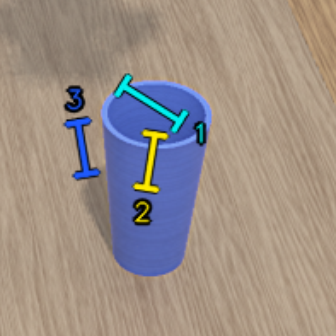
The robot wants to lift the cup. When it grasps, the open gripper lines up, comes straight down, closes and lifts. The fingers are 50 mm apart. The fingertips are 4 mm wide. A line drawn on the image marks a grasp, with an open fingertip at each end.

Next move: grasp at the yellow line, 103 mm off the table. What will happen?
It's held firmly, and lifts cleanly.
